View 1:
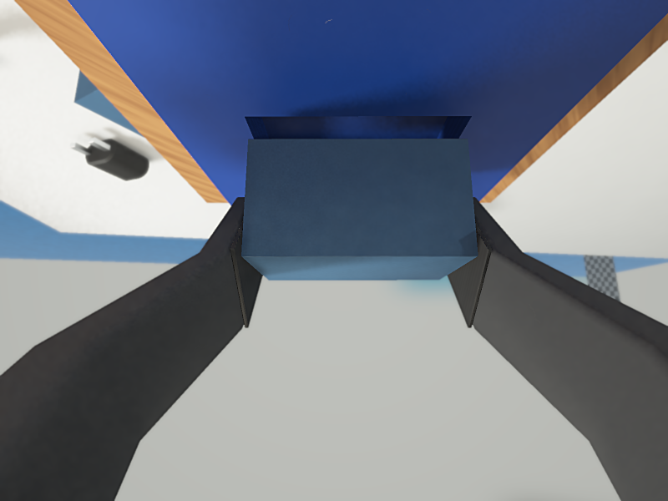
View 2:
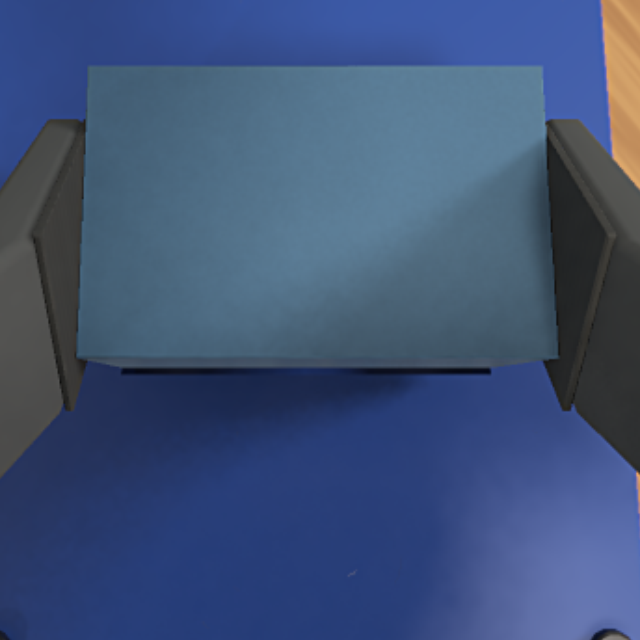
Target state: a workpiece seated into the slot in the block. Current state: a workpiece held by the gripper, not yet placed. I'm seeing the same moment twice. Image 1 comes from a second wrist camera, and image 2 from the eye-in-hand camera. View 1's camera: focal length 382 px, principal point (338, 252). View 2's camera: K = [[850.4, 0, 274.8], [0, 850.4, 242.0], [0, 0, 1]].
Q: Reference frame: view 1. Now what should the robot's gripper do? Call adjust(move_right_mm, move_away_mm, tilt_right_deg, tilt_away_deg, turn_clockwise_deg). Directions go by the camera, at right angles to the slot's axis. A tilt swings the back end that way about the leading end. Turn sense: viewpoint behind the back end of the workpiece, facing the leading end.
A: adjust(0.1, 0.3, 0, 0, 0)

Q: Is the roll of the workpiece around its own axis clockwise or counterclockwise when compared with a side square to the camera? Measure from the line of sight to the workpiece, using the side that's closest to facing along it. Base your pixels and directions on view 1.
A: clockwise
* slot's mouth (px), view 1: (355, 152)
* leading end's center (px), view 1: (355, 169)
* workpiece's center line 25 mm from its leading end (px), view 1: (356, 257)
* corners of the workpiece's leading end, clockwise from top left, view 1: (248, 138), (467, 138), (433, 192), (272, 192)
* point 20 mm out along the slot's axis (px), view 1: (356, 220)
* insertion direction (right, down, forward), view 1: [0.00, -0.97, 0.23]
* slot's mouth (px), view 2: (305, 255)
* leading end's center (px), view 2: (307, 251)
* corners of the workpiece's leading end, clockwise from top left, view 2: (130, 140), (482, 140), (493, 367), (122, 367)
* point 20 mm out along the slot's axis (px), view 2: (310, 229)
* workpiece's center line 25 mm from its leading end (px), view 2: (314, 213)
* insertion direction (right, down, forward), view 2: [0.00, 0.18, 0.98]
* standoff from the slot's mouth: 0.54 cm
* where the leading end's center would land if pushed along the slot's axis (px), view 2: (305, 257)
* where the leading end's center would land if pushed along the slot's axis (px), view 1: (354, 151)

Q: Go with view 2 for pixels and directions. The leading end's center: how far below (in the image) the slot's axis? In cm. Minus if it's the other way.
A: 0.03
